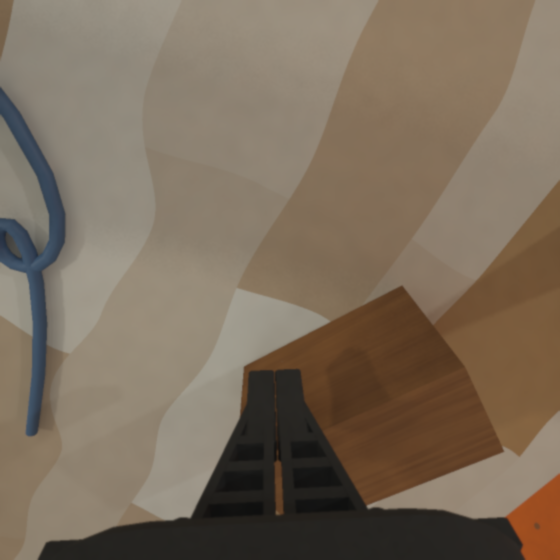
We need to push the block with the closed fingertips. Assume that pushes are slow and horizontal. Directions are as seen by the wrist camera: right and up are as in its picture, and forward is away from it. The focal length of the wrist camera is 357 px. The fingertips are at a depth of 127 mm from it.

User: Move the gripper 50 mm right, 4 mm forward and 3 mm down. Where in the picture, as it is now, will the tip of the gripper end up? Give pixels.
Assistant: (411, 385)

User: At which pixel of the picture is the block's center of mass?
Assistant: (353, 402)

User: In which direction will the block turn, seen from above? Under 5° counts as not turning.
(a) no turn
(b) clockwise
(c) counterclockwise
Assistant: b

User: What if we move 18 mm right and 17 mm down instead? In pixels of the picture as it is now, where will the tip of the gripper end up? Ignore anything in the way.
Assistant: (325, 425)

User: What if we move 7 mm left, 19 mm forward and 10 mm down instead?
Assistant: (257, 390)

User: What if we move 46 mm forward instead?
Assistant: (276, 352)

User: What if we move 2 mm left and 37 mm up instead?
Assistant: (268, 276)

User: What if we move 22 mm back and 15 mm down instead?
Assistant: (273, 449)

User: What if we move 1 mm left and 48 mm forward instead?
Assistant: (274, 351)

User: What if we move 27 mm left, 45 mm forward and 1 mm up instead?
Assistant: (219, 351)
